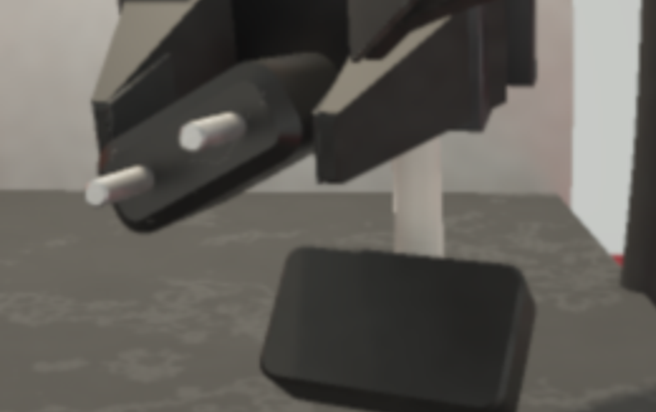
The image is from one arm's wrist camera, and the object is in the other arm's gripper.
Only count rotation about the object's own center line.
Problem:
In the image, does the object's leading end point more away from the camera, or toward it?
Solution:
toward
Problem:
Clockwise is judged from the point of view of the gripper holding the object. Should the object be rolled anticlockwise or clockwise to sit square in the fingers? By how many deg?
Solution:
anticlockwise, 31°
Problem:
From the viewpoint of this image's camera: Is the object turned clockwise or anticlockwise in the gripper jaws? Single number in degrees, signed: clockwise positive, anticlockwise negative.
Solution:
-31
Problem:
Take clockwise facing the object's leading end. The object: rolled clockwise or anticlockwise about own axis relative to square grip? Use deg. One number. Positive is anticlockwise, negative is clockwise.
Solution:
31
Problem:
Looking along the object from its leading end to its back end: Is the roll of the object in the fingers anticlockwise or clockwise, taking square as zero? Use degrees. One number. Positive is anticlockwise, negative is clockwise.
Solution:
31
